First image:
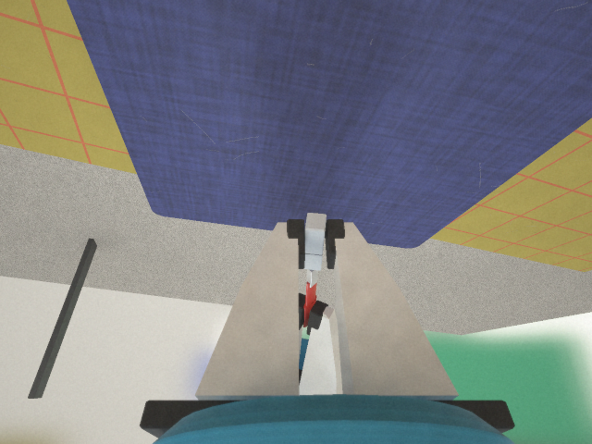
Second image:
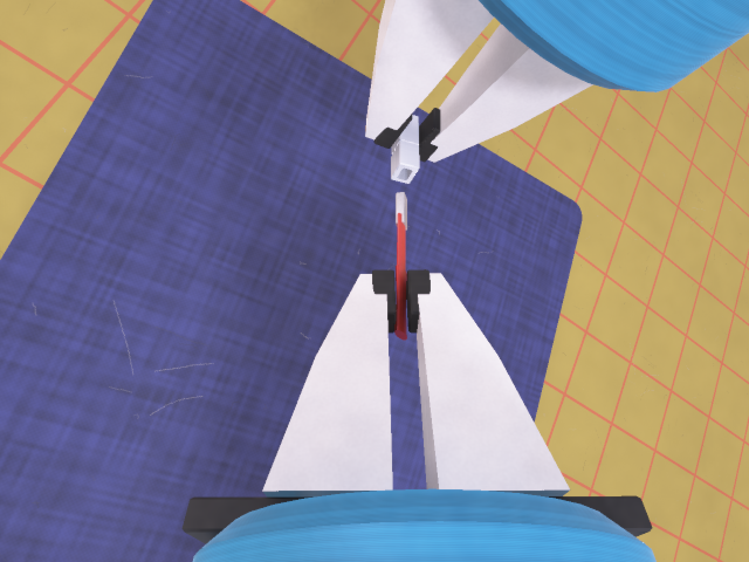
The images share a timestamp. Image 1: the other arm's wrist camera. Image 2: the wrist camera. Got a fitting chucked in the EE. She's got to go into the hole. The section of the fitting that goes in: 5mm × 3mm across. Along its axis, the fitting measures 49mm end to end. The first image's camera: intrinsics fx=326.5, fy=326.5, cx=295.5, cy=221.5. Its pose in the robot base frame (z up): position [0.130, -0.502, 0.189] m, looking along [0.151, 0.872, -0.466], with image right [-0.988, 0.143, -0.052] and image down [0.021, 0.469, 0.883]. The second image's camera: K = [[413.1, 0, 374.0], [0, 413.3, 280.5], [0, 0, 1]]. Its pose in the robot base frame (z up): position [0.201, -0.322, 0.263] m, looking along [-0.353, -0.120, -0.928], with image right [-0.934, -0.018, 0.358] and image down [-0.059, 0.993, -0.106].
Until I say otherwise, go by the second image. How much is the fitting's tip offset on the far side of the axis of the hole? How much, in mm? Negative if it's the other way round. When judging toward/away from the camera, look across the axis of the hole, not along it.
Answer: 2.5
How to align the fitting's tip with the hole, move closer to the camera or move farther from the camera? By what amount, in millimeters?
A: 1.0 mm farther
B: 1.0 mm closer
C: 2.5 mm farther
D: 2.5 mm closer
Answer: D
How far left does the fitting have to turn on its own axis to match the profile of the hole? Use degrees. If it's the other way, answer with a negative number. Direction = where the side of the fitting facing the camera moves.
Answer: -35.6
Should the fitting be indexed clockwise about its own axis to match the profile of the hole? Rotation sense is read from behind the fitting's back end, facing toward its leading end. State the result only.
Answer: Yes
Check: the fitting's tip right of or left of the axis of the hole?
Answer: Left
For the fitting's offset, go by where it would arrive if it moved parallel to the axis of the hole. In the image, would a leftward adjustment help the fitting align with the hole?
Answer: No
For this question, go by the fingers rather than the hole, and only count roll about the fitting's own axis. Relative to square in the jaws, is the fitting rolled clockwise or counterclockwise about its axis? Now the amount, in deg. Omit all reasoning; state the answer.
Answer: Counterclockwise, 17.0 degrees
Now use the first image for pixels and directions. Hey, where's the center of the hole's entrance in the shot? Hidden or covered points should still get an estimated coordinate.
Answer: (313, 261)
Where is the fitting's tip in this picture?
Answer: (312, 267)
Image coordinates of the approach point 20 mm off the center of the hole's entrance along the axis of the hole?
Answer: (311, 288)
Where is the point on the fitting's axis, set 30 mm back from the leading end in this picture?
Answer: (310, 303)
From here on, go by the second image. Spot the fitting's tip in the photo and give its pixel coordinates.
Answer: (401, 196)
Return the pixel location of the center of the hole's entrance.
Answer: (404, 174)
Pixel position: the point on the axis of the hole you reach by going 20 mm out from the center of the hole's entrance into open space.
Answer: (404, 223)
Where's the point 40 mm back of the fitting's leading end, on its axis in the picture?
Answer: (401, 306)
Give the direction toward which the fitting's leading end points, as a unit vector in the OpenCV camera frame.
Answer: [0.03, -0.90, 0.43]
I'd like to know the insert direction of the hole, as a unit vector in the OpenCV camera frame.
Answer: [0.03, -0.90, 0.43]
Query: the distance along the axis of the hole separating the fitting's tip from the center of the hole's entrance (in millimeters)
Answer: 7.4 mm
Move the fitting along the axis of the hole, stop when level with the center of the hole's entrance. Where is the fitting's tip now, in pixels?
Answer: (401, 179)
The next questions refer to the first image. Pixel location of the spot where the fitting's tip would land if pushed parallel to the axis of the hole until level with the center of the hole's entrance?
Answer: (313, 256)
